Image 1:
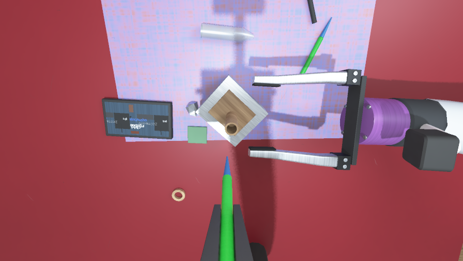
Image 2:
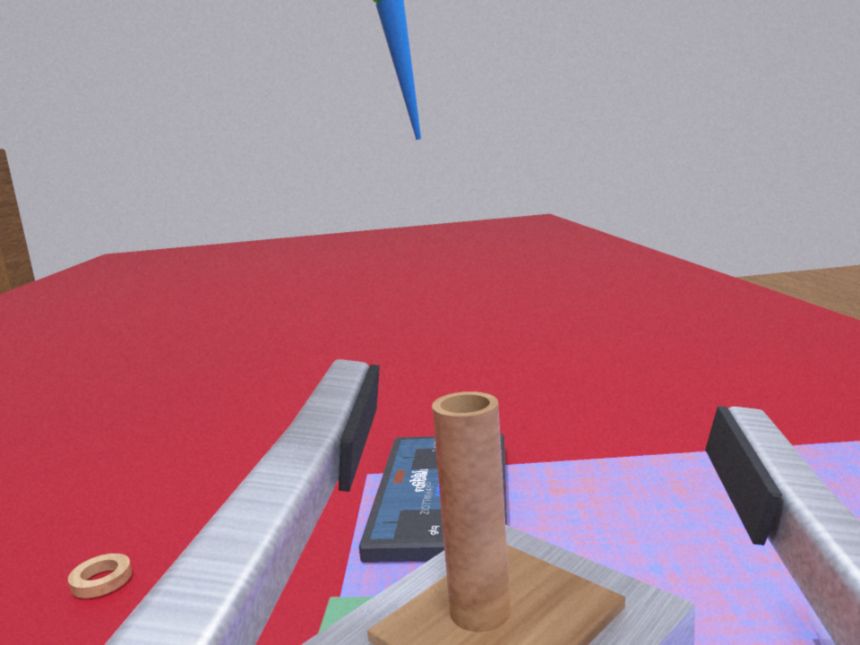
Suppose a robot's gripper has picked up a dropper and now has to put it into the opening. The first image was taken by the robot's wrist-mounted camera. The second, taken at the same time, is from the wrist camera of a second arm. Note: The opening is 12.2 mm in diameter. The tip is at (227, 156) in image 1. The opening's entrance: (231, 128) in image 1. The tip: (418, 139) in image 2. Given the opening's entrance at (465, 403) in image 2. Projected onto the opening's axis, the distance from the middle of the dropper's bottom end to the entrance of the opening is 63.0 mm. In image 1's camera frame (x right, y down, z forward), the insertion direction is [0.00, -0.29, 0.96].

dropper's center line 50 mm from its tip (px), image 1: (227, 196)
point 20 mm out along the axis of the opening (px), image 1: (231, 134)
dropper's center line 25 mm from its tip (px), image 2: (394, 23)
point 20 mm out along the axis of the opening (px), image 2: (459, 324)
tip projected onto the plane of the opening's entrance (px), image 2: (440, 398)
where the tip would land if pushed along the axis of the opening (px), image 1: (228, 133)

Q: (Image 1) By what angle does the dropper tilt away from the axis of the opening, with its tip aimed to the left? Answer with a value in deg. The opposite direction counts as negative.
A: 1

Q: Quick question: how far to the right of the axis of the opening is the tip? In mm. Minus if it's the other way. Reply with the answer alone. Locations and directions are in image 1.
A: -4.2

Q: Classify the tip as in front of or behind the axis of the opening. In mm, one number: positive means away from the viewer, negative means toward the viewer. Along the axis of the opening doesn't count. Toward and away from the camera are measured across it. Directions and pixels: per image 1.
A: 6.2

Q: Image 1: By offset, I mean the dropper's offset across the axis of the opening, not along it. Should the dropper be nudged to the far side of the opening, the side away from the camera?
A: No

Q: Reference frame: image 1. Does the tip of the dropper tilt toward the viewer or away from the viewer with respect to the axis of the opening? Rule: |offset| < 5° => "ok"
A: toward

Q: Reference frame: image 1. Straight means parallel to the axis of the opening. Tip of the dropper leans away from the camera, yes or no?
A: No

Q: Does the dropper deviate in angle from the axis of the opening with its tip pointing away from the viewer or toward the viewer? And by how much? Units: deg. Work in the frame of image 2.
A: away, 1°

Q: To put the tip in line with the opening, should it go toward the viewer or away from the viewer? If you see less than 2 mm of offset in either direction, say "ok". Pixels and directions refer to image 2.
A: toward
